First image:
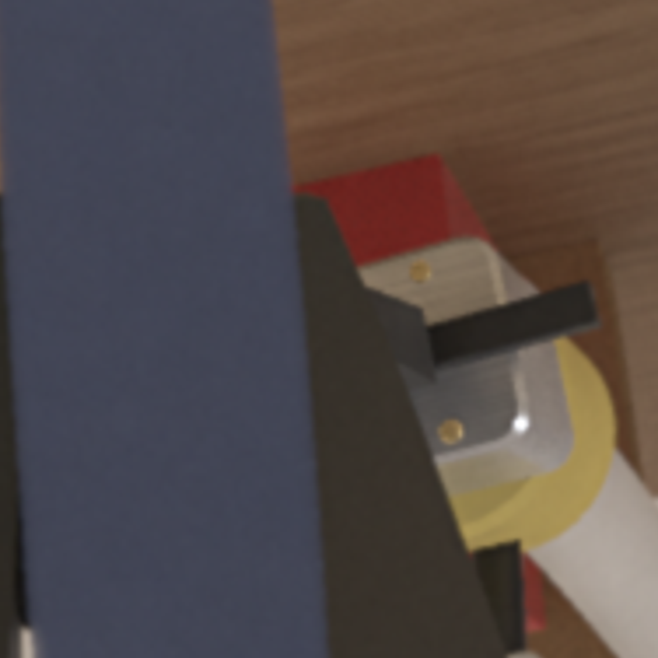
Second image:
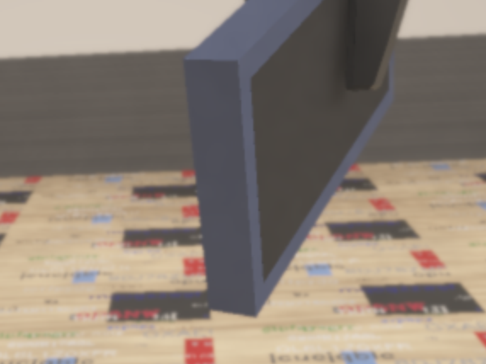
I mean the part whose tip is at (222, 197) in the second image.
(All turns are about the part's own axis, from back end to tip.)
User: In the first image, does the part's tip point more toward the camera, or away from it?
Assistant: Away
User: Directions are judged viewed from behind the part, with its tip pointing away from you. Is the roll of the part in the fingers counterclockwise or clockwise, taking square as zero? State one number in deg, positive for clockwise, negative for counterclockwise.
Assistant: -4
